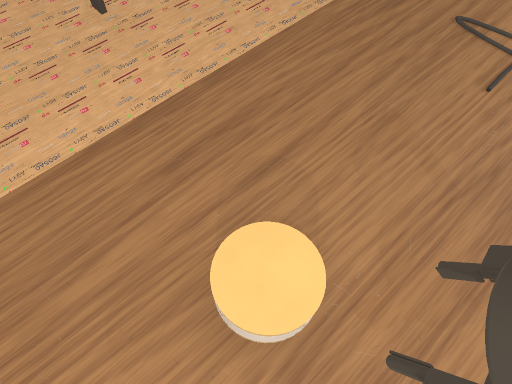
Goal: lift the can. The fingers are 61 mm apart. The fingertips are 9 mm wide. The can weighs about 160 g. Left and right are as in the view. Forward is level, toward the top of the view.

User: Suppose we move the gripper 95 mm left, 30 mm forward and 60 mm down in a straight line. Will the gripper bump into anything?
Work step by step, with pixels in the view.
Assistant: Path of the gripper's tip: [417, 311] to [258, 290]
Height above the table: 72 mm to 11 mm
After 71 mm, a finger hits the can at [284, 332].
Answer: Yes.
